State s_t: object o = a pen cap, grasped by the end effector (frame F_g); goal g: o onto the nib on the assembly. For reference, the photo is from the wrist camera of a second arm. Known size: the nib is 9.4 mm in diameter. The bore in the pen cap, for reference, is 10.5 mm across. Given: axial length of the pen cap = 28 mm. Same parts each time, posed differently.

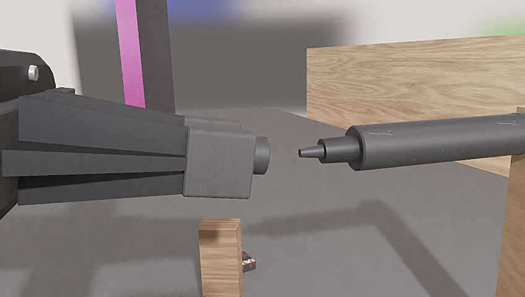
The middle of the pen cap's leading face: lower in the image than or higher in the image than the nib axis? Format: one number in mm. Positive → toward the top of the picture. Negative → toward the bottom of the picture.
0

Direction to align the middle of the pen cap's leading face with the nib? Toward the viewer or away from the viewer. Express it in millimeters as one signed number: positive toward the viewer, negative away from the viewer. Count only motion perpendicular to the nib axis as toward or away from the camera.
0

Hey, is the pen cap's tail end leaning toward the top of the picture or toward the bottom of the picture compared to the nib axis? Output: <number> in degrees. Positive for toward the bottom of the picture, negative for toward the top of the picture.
-8.5

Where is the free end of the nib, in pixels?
(299, 153)

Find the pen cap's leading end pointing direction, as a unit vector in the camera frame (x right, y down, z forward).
[0.96, 0.07, 0.26]

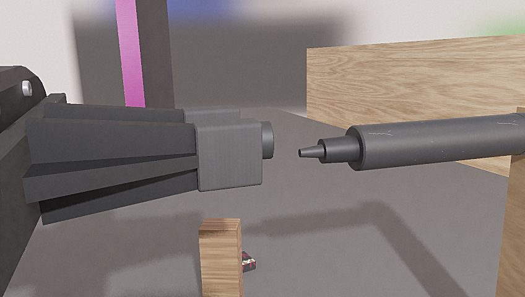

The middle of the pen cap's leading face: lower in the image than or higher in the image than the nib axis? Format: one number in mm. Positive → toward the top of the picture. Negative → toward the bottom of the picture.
5

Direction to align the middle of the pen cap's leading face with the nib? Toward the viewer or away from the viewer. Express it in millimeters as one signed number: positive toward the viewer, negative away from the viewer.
0

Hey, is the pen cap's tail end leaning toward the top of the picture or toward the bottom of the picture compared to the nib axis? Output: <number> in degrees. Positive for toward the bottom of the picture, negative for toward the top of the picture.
-0.7

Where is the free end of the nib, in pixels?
(299, 153)

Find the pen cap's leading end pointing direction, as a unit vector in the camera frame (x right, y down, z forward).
[0.99, -0.07, 0.15]

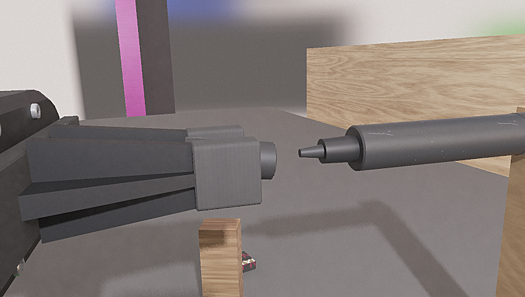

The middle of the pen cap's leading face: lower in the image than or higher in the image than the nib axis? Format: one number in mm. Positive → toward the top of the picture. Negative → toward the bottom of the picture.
-2

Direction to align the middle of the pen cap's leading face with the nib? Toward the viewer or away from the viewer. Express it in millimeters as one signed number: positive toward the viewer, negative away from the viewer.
0

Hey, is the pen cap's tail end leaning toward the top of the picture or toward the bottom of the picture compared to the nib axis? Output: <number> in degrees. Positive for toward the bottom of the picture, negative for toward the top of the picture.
-7.2

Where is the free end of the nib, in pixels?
(299, 153)

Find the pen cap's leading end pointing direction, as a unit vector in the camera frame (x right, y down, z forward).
[0.97, 0.04, 0.22]

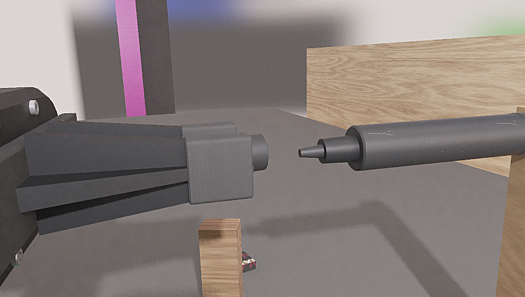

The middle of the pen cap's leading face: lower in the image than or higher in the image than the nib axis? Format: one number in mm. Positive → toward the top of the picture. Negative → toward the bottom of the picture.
2

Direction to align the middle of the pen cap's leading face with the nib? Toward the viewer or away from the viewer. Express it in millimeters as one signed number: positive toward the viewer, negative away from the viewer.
6

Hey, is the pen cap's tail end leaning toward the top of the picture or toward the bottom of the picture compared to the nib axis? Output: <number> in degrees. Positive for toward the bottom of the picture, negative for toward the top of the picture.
2.1

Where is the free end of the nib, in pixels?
(299, 153)

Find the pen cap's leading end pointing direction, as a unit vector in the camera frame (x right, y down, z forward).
[0.93, -0.11, 0.34]

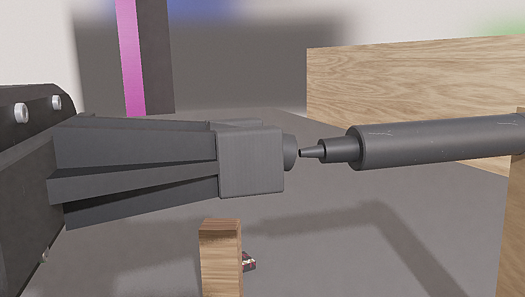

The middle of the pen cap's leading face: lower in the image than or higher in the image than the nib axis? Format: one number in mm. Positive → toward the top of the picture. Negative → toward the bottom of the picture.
0

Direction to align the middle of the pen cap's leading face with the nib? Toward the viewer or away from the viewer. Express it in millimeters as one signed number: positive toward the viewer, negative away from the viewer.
0

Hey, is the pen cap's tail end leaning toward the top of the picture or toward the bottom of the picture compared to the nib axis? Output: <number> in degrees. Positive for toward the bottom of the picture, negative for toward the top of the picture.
-12.0

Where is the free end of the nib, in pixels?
(299, 153)

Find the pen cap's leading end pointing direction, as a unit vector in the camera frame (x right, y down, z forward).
[0.95, 0.13, 0.28]

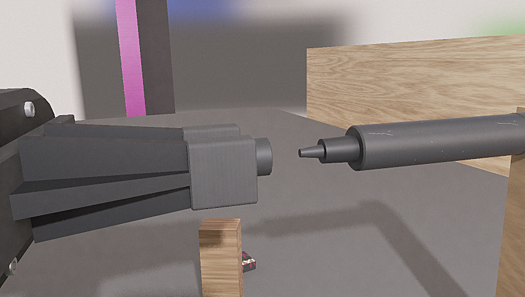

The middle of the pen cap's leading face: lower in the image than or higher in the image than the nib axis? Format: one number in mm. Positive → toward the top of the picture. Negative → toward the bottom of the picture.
0

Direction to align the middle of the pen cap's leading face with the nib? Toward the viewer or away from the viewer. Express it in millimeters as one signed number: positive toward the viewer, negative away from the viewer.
0

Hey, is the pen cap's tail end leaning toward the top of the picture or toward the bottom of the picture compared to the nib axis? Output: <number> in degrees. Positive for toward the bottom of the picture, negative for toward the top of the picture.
0.0

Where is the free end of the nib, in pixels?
(299, 153)

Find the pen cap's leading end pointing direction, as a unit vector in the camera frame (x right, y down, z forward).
[0.97, -0.08, 0.23]

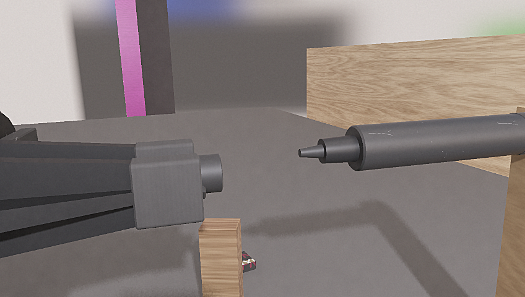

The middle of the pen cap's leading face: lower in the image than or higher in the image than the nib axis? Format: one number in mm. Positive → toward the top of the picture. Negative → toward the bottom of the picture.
-4

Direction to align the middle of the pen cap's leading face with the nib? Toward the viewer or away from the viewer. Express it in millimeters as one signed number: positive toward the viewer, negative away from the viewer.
4

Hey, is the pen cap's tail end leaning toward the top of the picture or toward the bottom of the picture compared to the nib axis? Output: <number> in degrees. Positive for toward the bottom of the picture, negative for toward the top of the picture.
0.0

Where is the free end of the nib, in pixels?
(299, 153)

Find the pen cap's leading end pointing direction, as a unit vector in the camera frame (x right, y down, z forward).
[0.97, -0.08, 0.23]

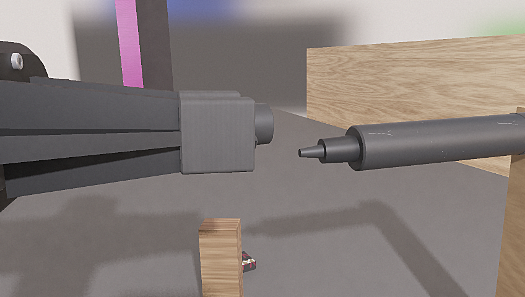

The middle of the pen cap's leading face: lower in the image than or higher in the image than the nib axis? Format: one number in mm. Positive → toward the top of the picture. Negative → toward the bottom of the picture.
10

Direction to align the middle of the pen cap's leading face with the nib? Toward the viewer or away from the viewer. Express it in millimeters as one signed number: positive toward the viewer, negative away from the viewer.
-8

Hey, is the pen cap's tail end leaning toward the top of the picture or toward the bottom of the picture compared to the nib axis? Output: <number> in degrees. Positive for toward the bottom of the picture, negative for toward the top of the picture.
0.0

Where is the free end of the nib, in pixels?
(299, 153)

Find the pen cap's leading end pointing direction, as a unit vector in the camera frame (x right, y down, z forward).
[0.94, -0.08, 0.34]
